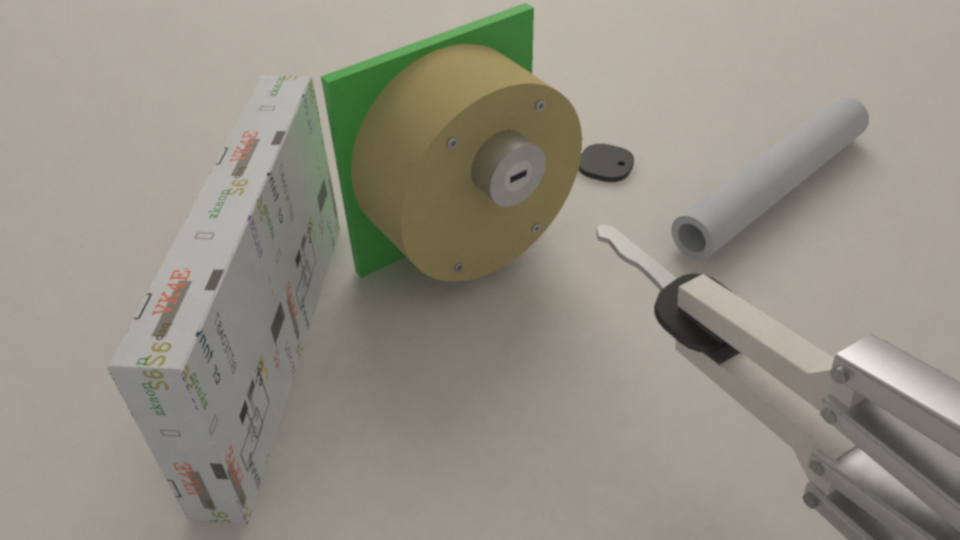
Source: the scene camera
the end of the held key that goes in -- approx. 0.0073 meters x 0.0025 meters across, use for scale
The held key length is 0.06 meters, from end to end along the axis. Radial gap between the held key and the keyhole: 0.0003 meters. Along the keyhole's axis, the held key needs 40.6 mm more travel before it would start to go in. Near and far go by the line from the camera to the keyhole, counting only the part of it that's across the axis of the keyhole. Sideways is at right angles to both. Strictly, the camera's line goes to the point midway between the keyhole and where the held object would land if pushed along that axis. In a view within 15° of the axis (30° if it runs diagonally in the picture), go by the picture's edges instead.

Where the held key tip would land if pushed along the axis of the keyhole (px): [527, 172]

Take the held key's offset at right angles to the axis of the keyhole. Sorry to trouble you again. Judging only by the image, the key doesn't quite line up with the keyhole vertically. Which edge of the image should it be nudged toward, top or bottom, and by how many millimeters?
Bottom, 3.1 mm

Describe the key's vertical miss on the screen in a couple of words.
Too far up
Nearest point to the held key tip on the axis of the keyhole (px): [589, 232]
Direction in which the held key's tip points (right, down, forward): [-0.65, -0.61, 0.46]
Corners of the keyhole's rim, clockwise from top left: [510, 176], [526, 169], [526, 175], [510, 183]

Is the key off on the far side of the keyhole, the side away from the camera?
Yes

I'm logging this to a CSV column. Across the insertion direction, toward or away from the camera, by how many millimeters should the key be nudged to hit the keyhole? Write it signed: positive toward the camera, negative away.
2.9

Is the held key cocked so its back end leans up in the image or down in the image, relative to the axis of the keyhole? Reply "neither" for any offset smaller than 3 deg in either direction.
neither

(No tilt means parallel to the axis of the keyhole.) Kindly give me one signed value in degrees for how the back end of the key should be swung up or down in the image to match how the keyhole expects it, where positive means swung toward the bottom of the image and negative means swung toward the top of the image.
-1.5°
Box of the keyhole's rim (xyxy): [510, 169, 526, 183]

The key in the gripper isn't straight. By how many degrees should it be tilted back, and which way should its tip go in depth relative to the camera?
9.3°, tip away from the camera

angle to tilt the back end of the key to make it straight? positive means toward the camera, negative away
+9.3°
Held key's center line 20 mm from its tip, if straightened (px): [639, 259]
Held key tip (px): [599, 228]
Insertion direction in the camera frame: [-0.58, -0.55, 0.60]
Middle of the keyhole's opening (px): [518, 176]
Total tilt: 9.4 deg
